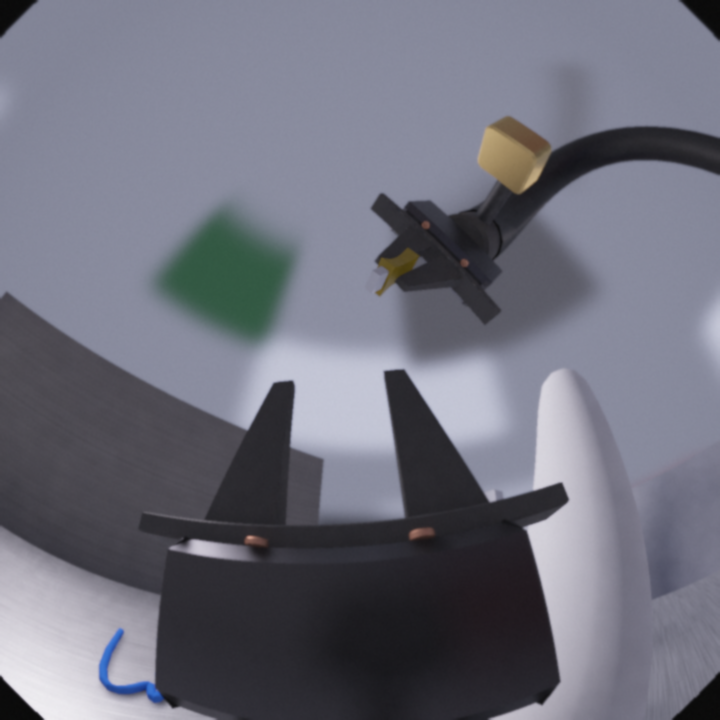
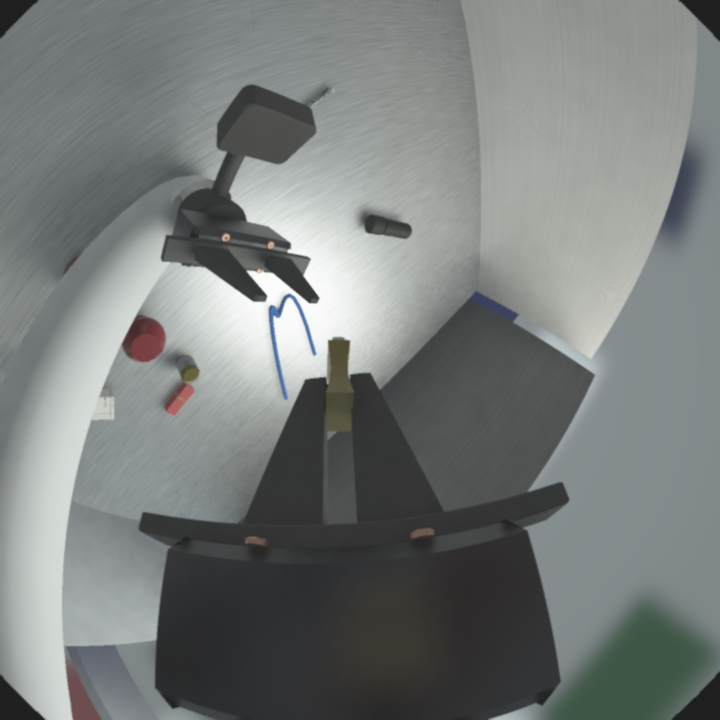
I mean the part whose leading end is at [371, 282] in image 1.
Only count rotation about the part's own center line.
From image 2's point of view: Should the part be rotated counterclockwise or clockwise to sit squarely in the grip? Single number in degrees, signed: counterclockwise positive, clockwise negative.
10
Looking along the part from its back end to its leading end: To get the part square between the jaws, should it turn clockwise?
No
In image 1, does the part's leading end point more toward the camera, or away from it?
Toward
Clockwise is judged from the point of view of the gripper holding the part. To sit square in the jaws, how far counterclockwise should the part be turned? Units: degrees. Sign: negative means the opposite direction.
10
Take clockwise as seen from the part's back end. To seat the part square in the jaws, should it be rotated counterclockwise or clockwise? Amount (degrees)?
Counterclockwise, 10°
